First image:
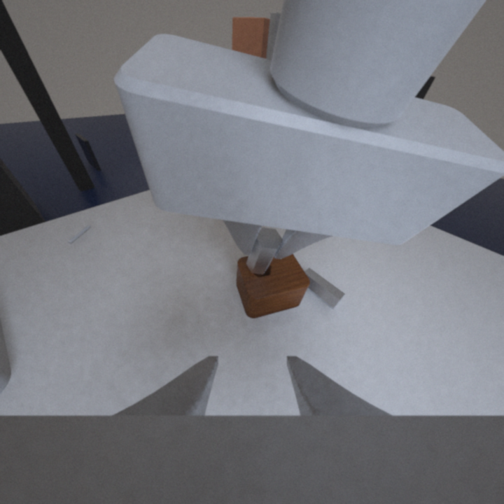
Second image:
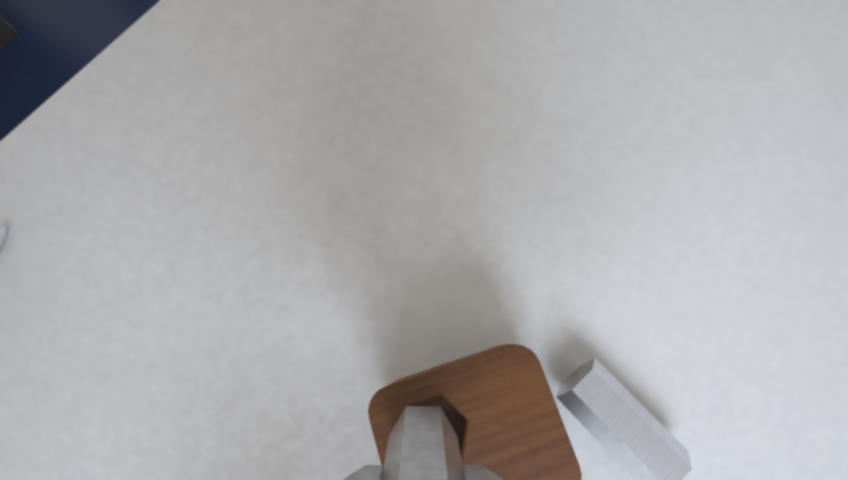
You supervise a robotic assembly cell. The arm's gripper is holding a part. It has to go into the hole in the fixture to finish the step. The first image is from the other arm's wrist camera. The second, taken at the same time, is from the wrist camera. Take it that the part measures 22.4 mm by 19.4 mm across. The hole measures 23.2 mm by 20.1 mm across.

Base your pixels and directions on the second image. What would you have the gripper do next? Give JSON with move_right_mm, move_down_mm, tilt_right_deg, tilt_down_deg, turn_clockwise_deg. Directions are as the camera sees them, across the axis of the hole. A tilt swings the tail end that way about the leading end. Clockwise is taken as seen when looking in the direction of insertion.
{"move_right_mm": 3.7, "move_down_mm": -0.5, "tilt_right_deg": -5, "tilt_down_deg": -14, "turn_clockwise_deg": -19}
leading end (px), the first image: (257, 264)
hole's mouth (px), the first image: (260, 268)
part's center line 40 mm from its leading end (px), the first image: (267, 242)
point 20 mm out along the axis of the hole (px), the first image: (263, 254)
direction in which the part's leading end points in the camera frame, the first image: [-0.18, 0.52, 0.84]
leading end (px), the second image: (423, 435)
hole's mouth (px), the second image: (435, 431)
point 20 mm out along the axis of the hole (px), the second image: (430, 444)
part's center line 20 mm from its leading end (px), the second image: (423, 468)
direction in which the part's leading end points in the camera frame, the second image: [0.00, 0.00, 1.00]
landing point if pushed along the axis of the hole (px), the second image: (424, 432)
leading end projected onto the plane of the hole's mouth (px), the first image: (257, 268)
